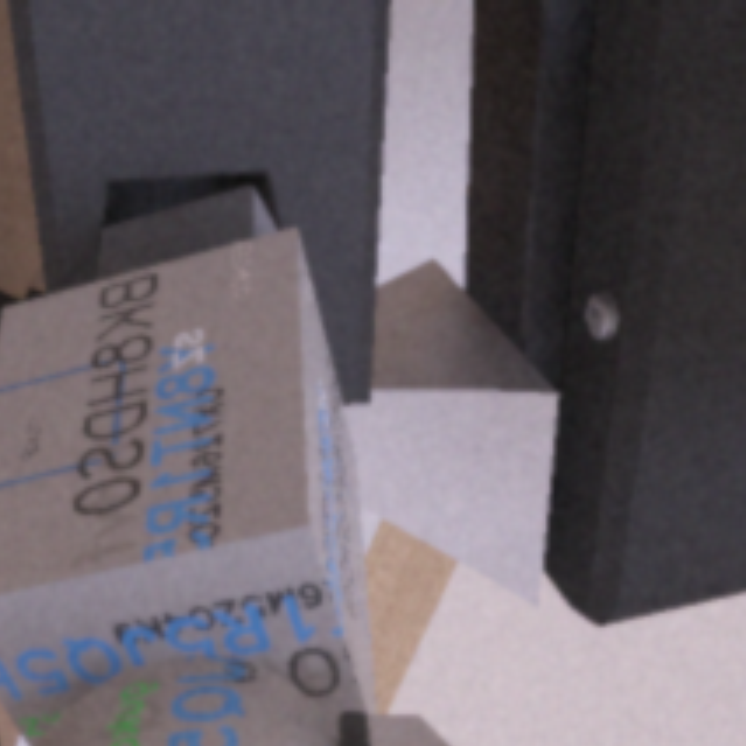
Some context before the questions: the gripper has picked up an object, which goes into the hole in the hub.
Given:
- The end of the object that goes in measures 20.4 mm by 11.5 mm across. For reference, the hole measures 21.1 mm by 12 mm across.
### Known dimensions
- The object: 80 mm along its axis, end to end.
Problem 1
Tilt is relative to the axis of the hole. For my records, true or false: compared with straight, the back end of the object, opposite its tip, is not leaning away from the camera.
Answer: False
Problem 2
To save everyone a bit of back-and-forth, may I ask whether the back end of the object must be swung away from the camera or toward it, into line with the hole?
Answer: Toward
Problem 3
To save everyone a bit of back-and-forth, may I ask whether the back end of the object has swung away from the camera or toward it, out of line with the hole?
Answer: Away
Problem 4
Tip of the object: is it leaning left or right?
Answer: Right.
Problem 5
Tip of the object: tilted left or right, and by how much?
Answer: Right by 8°
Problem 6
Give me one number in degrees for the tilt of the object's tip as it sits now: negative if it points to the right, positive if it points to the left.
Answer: -8°
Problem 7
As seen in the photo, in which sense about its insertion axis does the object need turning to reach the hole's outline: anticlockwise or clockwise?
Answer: clockwise
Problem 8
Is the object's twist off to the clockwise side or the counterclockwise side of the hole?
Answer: counterclockwise
